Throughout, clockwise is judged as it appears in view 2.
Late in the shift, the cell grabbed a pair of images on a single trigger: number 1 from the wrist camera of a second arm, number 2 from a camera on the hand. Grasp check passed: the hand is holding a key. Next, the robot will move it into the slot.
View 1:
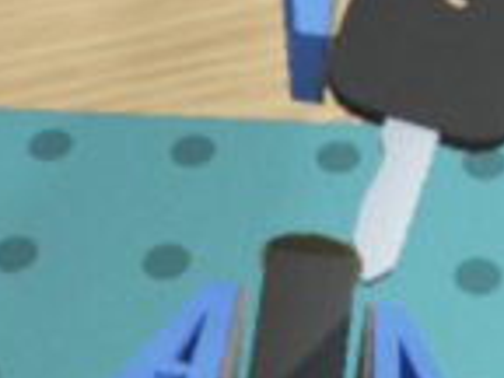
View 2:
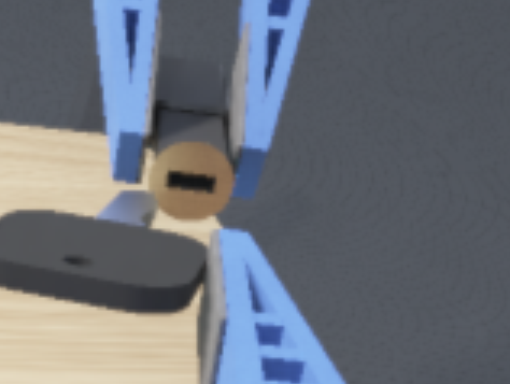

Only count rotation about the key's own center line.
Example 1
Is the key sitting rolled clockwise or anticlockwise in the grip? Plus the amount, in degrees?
1° clockwise

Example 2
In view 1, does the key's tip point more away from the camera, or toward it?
Toward
